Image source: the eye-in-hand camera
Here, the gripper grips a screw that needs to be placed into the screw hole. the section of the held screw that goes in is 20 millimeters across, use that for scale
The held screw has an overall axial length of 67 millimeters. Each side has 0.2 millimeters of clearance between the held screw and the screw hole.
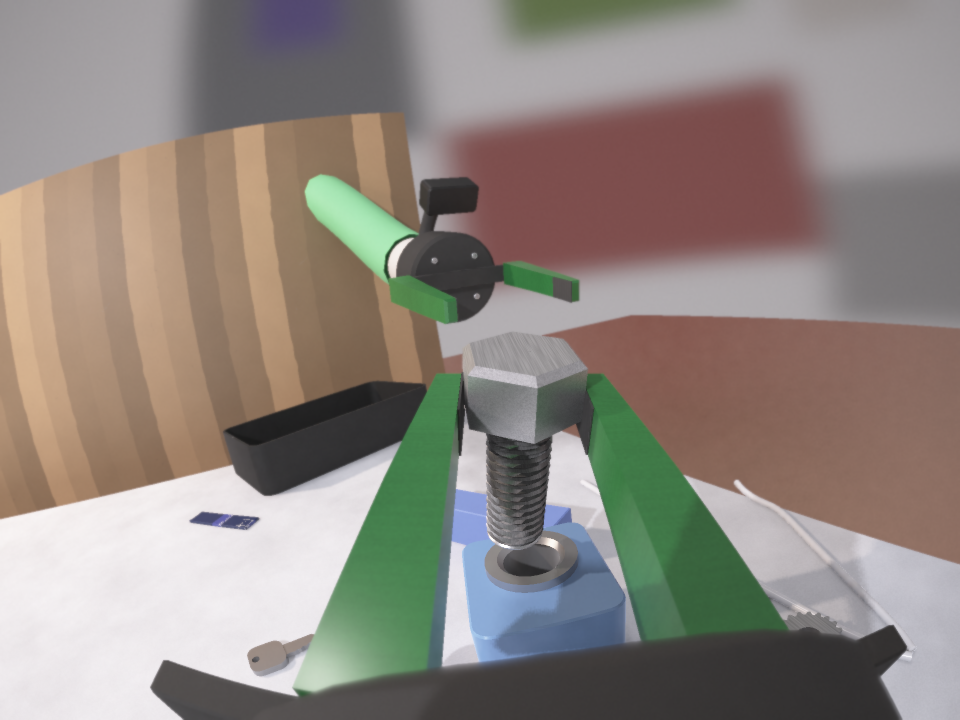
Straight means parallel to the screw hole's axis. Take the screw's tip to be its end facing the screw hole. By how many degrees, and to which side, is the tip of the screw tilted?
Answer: 9° to the left

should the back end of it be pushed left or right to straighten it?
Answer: left

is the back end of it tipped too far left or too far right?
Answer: right

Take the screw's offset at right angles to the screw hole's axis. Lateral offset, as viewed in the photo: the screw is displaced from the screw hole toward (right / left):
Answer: Left

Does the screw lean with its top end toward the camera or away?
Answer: toward
